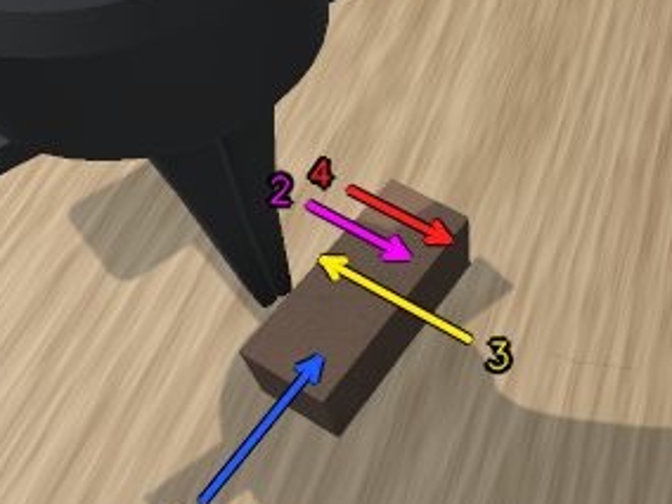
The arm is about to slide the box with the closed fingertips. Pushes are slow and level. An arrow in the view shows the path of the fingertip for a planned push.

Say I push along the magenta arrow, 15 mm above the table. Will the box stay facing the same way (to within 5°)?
No.
